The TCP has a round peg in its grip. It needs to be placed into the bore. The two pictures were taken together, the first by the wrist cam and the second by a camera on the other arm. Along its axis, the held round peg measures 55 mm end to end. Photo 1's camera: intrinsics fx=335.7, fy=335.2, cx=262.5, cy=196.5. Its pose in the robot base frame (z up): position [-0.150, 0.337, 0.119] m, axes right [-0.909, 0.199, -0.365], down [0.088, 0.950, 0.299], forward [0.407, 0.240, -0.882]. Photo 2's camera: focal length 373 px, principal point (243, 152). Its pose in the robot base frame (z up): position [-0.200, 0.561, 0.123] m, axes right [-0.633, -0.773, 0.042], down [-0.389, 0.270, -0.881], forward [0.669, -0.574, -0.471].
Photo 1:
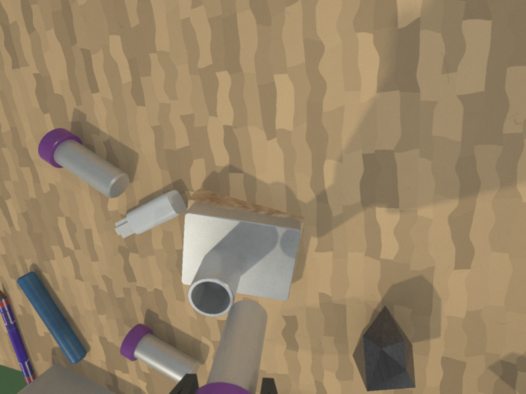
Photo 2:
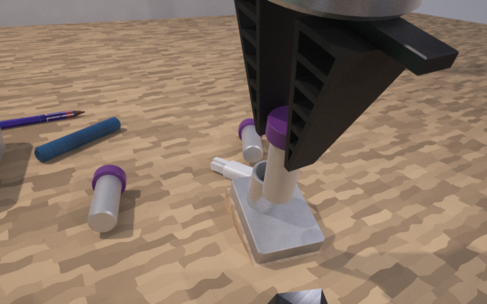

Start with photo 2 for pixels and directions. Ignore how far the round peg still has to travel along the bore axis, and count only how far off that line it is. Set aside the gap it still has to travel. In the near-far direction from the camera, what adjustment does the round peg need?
Move it farther from the camera.
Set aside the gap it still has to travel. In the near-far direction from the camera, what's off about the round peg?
It's too near the camera.
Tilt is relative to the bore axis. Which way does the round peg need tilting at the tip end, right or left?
Left
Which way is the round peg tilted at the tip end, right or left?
Right
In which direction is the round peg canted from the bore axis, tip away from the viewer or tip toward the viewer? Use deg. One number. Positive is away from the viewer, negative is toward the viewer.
0
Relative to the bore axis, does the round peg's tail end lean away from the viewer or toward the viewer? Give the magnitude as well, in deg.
0 degrees
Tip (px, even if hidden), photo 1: (248, 313)
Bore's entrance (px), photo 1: (210, 298)
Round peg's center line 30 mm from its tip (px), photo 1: (235, 368)
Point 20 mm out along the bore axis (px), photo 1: (199, 328)
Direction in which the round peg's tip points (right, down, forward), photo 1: [0.13, -0.40, 0.91]
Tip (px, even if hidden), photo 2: (277, 193)
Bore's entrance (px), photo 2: (270, 172)
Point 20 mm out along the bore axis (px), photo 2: (276, 149)
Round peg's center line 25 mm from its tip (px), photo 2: (283, 163)
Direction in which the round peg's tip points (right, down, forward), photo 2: [-0.07, 0.73, 0.68]
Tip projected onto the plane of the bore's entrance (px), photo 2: (276, 196)
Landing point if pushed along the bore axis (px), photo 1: (249, 309)
